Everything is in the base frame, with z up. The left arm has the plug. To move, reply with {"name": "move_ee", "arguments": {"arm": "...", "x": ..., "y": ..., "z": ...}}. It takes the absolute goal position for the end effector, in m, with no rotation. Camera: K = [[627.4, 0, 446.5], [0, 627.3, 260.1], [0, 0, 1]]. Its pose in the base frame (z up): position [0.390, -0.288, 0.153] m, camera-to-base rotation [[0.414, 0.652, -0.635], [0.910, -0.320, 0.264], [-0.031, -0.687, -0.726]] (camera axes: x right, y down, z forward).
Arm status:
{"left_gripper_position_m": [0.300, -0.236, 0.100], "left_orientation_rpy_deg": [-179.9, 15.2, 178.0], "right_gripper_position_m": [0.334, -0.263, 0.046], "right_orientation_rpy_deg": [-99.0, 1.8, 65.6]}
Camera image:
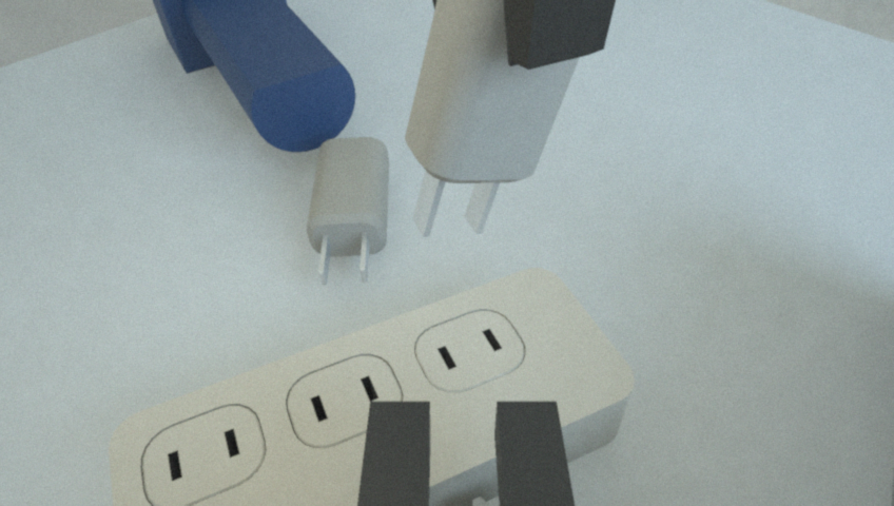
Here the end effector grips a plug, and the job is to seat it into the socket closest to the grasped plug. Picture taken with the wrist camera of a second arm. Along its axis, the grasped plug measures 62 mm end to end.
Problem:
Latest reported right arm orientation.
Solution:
[-99.0, 1.8, 65.6]

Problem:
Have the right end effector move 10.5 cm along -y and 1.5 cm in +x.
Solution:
{"name": "move_ee", "arguments": {"arm": "right", "x": 0.349, "y": -0.368, "z": 0.046}}

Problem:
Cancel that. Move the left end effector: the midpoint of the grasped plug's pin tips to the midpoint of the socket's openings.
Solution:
{"name": "move_ee", "arguments": {"arm": "left", "x": 0.307, "y": -0.234, "z": 0.063}}
